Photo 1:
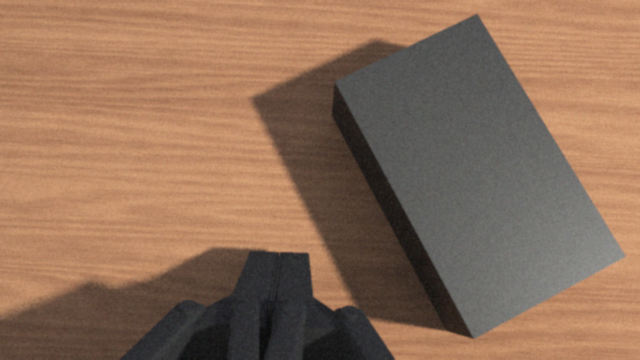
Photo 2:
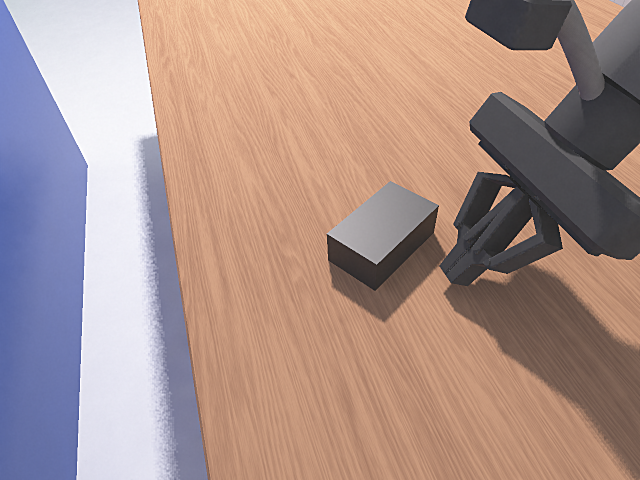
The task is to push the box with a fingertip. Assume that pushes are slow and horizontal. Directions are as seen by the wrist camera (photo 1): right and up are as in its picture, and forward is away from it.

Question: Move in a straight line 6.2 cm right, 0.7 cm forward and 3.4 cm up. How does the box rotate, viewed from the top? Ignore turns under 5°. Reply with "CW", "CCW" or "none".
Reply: none
